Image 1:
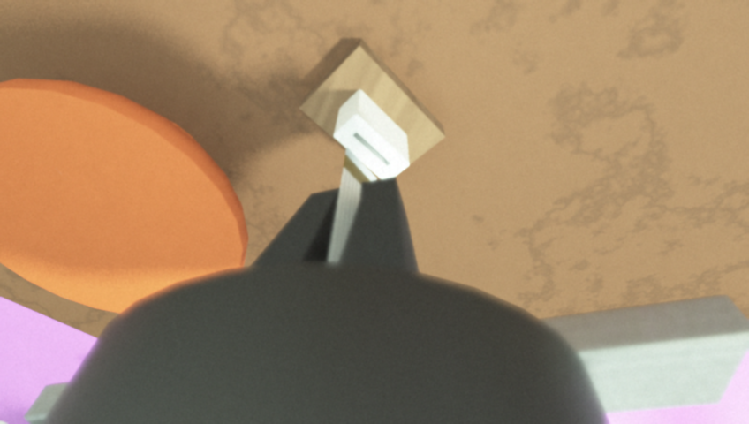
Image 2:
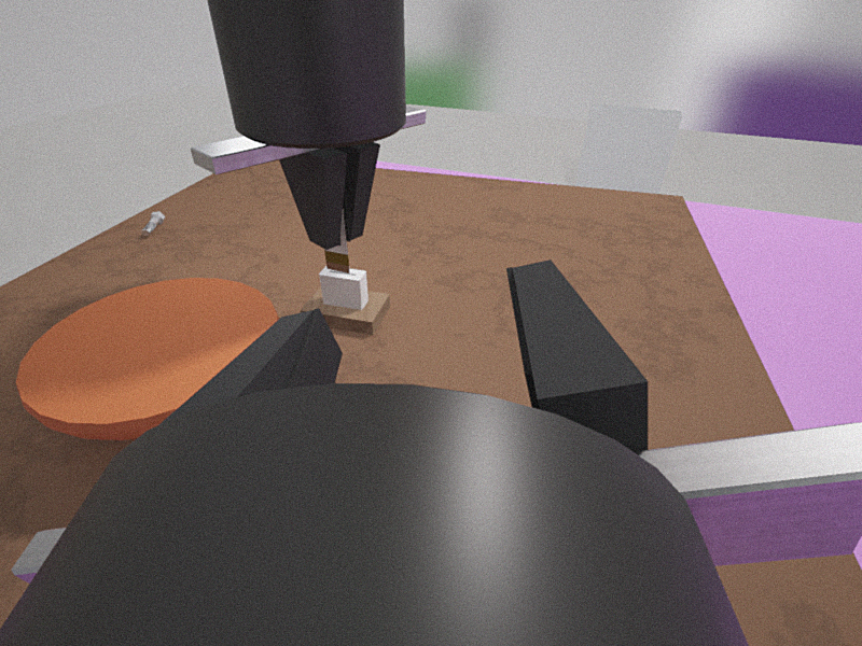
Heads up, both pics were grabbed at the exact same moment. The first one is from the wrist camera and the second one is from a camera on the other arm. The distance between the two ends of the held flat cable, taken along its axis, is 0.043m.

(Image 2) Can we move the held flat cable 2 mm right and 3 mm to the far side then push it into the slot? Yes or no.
No. Roll the held flat cable 6 deg counterclockwise, as seen from its rear end. Then make that move, and slide it straight in.

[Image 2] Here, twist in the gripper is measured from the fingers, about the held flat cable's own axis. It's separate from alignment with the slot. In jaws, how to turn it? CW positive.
+23°

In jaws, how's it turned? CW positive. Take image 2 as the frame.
-23°
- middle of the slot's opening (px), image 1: (372, 150)
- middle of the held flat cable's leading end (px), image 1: (361, 163)
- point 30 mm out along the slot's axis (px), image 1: (368, 220)
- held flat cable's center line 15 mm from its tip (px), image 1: (358, 196)
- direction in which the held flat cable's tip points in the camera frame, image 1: [0.03, -0.62, 0.78]
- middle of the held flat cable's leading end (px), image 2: (338, 271)
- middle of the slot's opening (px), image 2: (342, 272)
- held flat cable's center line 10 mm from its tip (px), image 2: (336, 252)
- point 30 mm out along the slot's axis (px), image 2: (336, 214)
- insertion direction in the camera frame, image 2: [-0.01, 0.81, 0.59]
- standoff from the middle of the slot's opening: 3 mm
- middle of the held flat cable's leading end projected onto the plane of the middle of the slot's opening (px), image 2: (339, 276)
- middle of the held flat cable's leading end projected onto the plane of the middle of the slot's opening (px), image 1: (362, 157)
